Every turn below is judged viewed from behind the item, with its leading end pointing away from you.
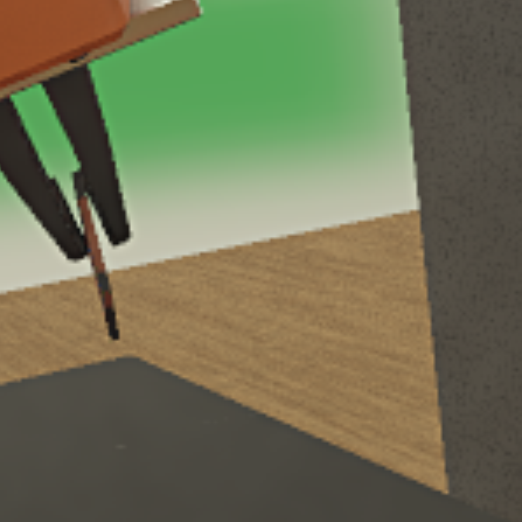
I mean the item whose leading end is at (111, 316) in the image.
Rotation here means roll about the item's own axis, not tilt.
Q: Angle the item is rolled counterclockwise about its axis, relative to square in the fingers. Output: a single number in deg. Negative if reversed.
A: +14.8
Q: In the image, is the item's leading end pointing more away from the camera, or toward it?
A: Toward
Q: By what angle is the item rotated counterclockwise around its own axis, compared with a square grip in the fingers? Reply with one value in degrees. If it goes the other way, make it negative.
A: +14.8
